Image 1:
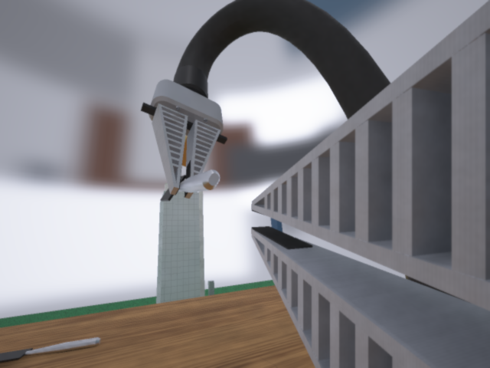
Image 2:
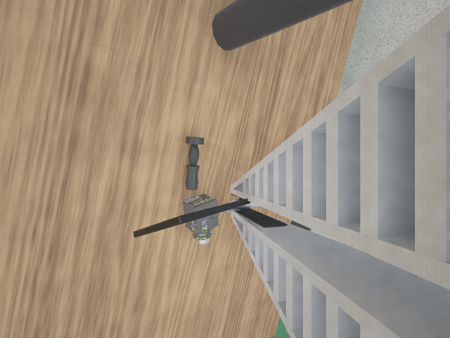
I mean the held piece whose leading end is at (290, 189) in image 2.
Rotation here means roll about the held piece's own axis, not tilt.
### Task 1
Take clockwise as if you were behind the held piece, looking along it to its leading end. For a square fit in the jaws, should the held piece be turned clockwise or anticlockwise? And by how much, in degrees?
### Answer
clockwise, 20 degrees
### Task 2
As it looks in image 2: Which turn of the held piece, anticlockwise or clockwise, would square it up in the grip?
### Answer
clockwise
